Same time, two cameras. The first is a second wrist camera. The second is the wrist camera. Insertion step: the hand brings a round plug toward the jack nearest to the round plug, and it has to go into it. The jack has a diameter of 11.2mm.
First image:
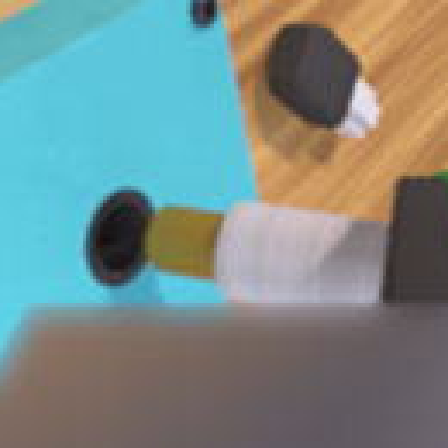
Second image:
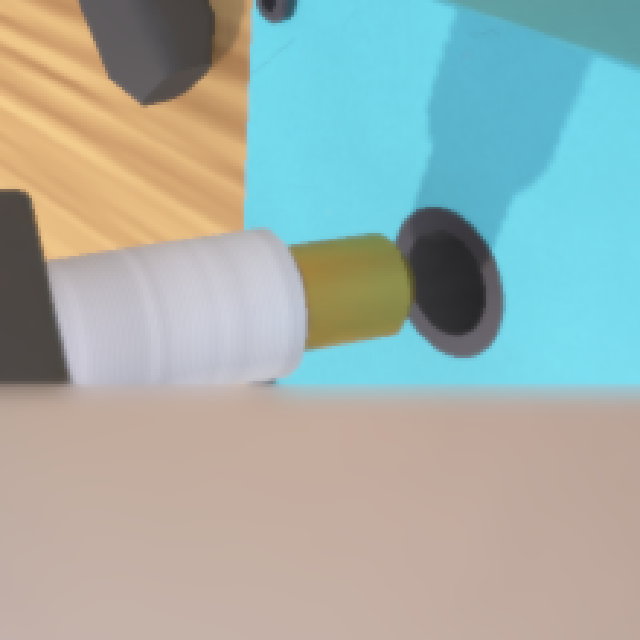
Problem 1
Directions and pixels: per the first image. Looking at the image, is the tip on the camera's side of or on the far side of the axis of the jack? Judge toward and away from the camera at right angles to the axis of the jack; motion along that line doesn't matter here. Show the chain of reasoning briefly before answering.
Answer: The first image: tip at (155, 236), jack at (122, 237)
The second image: tip at (394, 282), jack at (445, 282)
Let g be the gap along the axis, d the offset away from the first image's camera, and s the offset downward in the first image
s ≈ -1.5 mm
In the first image it looks 4.8 mm out along the axis: 0.77 g + 0.64 d = 4.8
In the second image it looks -1.7 mm across the axis (down is positive): -0.98 d - 0.18 s = -1.7
Solving: g = 4.6 mm, d = 2.0 mm
=> Far side

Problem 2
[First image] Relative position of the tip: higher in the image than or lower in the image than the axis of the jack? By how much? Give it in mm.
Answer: 1.5 mm higher

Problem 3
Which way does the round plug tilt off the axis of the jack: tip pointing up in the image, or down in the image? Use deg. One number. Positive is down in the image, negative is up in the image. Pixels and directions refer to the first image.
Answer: +5

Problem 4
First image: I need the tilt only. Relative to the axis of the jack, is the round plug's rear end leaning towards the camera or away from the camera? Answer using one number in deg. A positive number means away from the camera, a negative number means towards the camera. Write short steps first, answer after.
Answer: If it were straight, the round plug would be seen about 52° from end-on
It's seen about 61° from end-on
Its rear end leans 61 - 52 = 9° away from the camera, so its tip points towards the camera
=> +9
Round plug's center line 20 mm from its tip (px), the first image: (274, 256)
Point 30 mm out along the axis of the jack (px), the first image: (285, 281)
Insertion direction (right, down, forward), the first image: [-0.90, -0.22, 0.38]
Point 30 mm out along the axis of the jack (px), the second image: (198, 363)
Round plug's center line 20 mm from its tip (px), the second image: (214, 312)
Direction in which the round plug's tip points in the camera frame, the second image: [0.96, -0.16, 0.23]
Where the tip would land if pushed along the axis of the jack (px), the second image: (429, 270)
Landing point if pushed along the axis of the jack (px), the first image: (132, 230)
